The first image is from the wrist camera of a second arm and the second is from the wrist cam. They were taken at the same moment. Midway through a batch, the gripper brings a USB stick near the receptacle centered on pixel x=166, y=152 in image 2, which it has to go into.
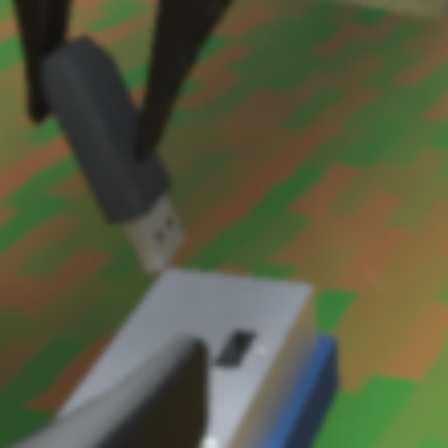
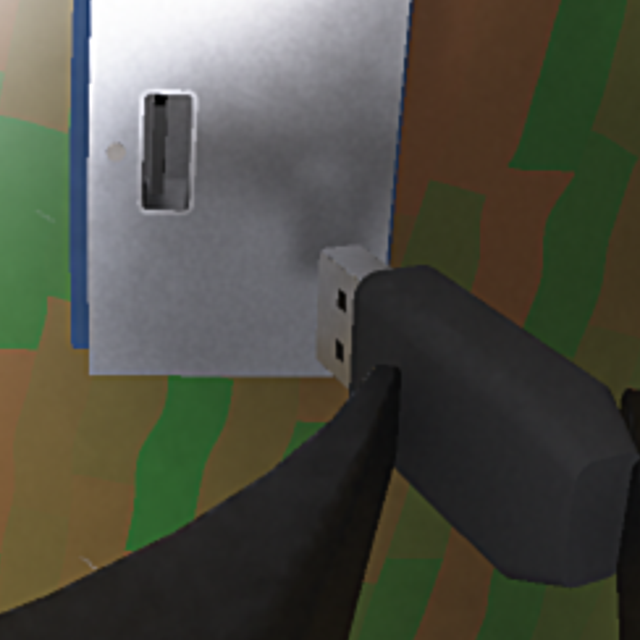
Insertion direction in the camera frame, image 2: [-0.22, -0.39, 0.90]

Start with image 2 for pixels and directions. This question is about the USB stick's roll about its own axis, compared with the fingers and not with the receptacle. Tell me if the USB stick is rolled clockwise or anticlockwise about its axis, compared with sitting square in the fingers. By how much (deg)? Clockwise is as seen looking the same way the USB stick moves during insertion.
Clockwise, 1°
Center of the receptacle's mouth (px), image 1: (235, 349)

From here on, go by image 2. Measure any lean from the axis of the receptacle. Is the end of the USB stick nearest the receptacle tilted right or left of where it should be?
left
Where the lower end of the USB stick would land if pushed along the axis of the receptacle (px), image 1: (173, 306)
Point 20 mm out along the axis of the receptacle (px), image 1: (225, 262)
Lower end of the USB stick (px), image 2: (336, 302)

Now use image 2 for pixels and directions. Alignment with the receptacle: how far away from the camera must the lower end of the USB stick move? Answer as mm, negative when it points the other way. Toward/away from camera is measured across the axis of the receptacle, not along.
-15

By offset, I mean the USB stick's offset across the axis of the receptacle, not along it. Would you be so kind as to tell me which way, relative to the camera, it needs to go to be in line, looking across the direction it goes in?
Toward the camera

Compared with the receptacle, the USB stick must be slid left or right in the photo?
Left

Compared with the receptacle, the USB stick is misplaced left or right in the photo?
Right

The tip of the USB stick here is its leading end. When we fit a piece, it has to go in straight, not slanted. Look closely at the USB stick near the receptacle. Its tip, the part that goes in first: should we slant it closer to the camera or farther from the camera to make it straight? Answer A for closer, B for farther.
B

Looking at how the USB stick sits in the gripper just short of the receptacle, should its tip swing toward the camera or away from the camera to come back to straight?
Its tip should swing 4° away from the camera.
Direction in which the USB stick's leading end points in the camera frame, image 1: [0.29, 0.82, 0.49]
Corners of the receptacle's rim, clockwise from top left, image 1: (233, 329), (258, 332), (237, 369), (211, 366)
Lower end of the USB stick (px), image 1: (166, 256)
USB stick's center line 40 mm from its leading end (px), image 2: (563, 489)
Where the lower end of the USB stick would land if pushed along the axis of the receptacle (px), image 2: (323, 261)
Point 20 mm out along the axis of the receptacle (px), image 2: (164, 208)
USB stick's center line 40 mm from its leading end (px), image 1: (77, 72)

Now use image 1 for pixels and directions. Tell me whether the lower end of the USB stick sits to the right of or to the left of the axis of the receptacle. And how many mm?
Left, 11 mm

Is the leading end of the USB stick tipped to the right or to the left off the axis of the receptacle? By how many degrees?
Right, 16°

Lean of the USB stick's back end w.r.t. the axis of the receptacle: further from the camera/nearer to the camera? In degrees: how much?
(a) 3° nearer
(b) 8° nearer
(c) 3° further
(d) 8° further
d

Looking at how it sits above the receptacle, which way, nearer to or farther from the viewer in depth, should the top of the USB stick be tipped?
Toward the viewer
